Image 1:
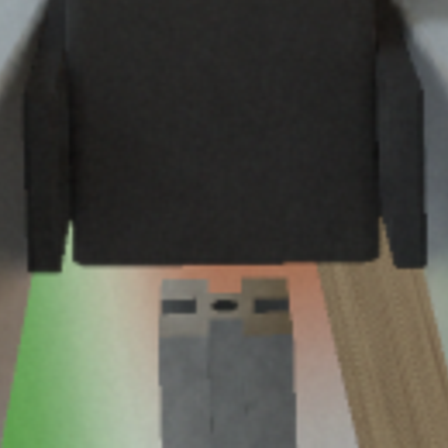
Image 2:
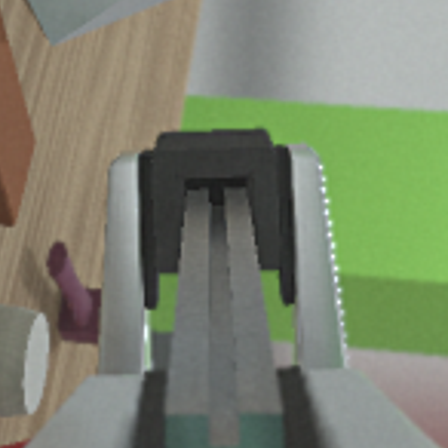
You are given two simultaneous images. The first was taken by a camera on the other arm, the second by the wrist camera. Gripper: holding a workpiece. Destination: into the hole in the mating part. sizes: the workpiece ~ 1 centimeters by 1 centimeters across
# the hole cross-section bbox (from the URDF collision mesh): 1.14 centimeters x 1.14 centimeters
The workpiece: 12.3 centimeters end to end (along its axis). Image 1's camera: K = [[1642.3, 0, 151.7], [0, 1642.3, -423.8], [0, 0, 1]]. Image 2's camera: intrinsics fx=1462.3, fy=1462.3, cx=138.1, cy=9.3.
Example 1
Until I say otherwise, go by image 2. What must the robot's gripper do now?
It's lined up and straight, so guide it straight in.
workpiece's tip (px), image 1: [224, 305]
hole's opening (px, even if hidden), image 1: [225, 205]
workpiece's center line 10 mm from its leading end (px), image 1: [229, 436]
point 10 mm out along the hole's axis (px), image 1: [229, 336]
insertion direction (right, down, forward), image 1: [-0.03, -1.00, 0.00]
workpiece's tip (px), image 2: [217, 218]
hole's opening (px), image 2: [216, 211]
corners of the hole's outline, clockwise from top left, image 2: [182, 179], [247, 177], [249, 242], [184, 244]
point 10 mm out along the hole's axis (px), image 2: [216, 221]
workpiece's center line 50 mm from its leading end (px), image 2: [219, 283]
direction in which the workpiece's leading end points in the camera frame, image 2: [0.05, -0.03, 1.00]
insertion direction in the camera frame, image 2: [0.05, -0.04, 1.00]
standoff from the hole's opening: 8 mm
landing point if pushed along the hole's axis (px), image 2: [217, 210]
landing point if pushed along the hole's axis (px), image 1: [221, 205]
